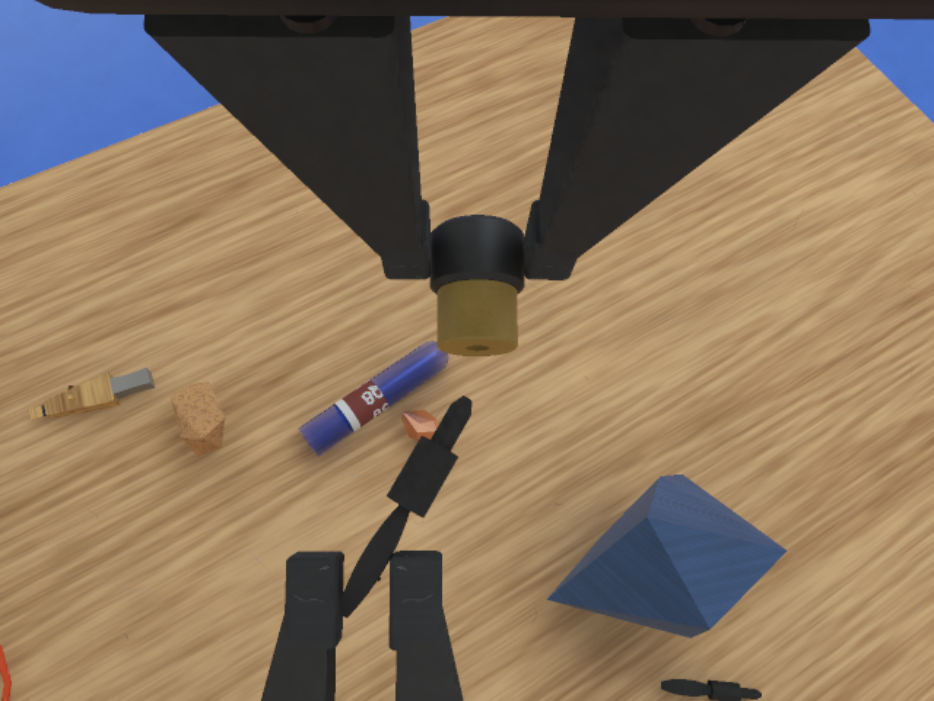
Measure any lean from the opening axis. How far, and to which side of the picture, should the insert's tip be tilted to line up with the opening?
30° to the left

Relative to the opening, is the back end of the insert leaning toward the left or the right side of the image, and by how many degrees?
Toward the left side, 30 degrees

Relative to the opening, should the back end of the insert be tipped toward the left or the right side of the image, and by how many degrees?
Toward the right side, 30 degrees

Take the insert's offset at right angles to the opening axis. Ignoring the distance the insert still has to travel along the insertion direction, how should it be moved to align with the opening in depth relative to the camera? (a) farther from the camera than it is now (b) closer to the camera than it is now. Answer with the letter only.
a

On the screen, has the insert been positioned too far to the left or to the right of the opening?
It has been positioned too far to the left.
